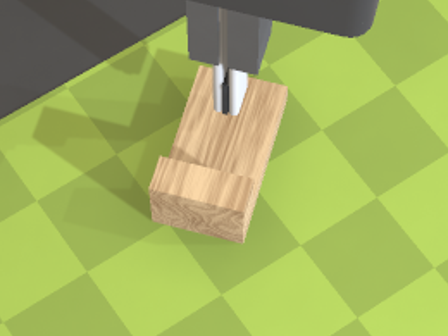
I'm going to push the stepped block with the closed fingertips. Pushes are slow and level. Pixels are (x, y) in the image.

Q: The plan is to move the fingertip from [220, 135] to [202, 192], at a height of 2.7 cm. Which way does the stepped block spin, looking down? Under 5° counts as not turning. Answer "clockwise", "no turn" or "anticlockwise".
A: no turn
